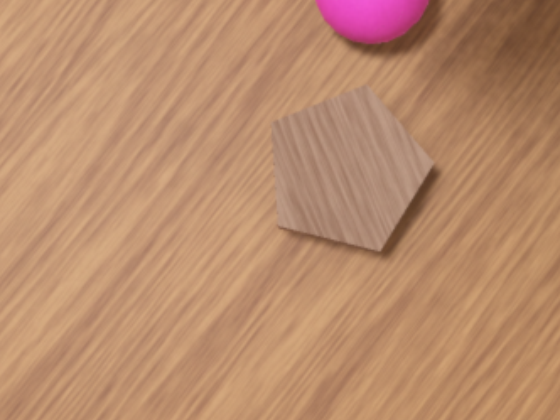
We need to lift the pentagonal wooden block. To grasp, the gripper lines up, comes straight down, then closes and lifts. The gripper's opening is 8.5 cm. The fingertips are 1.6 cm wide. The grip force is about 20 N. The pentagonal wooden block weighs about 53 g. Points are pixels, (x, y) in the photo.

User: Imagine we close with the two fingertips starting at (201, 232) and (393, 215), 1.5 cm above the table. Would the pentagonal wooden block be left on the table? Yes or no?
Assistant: Yes
